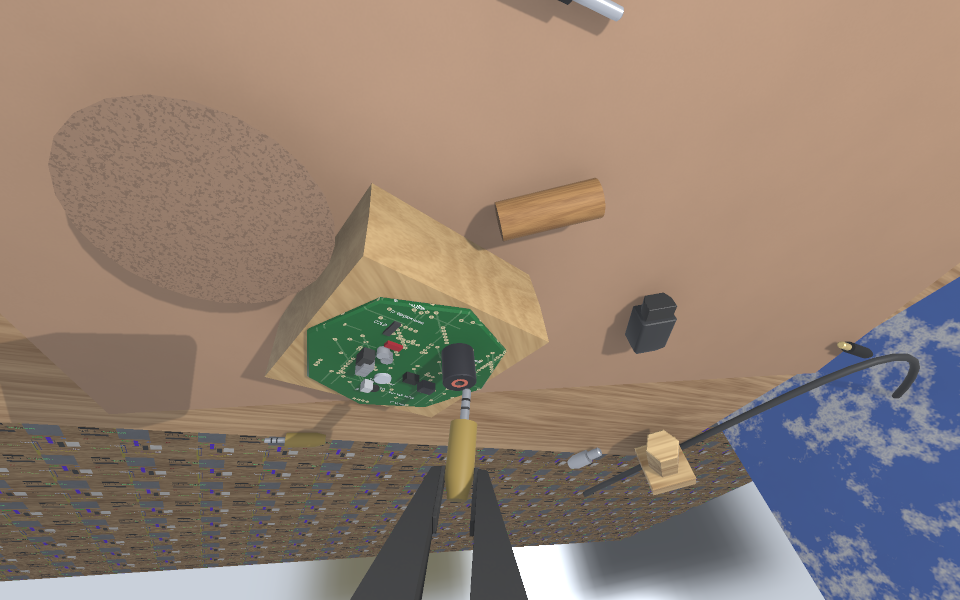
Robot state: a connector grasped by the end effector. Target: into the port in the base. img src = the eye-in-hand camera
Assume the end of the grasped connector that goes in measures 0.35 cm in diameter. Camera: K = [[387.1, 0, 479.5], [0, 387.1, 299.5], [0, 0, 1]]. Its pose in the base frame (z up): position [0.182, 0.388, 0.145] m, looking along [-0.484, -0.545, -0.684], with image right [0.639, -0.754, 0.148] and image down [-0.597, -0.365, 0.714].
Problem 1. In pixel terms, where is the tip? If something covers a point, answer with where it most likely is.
(467, 389)

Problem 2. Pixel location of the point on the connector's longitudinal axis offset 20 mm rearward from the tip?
(462, 439)

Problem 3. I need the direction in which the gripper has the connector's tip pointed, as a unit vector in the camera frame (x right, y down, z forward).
[0.07, -0.80, 0.60]

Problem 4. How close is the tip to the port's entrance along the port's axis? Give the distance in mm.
3 mm

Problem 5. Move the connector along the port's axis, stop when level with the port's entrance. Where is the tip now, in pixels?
(466, 384)

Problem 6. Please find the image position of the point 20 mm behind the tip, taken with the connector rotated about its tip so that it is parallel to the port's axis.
(470, 438)

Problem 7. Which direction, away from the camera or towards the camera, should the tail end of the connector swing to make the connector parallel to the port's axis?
Towards

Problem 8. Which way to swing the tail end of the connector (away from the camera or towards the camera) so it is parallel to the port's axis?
Towards

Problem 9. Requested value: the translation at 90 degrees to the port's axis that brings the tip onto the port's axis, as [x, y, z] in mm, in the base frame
[-0.9, 2.8, -0.1]

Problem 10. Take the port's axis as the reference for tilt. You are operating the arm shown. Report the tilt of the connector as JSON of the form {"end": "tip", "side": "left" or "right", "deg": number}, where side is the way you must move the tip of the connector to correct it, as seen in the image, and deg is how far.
{"end": "tip", "side": "left", "deg": 9.2}

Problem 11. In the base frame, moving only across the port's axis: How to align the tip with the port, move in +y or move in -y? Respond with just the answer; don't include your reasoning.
+y

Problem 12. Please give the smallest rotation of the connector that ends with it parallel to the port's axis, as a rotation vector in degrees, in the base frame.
[5, 8, 0]

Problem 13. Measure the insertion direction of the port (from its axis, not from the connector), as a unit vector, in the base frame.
[0.08, 0.00, -1.00]
